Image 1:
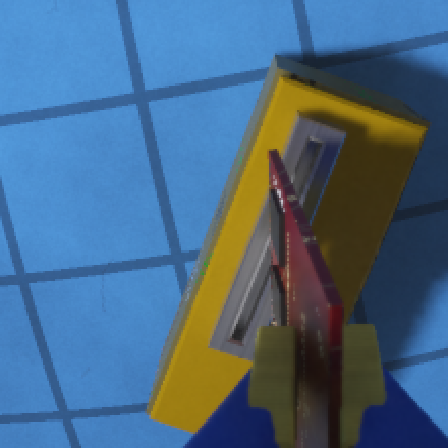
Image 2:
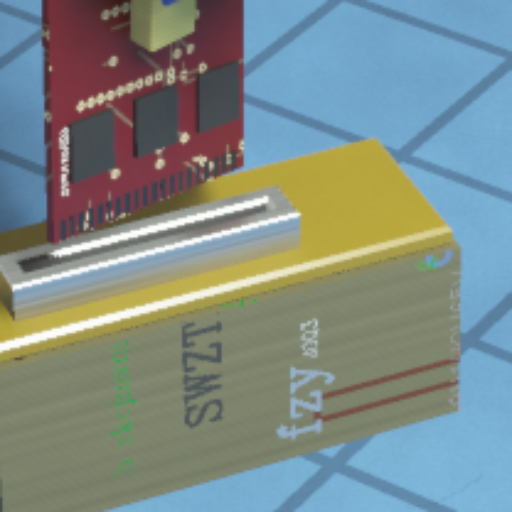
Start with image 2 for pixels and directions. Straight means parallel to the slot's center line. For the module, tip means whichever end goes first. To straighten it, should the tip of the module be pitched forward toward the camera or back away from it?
The tip should be pitched back away from the camera.

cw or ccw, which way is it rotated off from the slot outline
ccw

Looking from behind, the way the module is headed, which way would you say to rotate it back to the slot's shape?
Clockwise.

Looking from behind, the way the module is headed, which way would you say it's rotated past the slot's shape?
Counterclockwise.
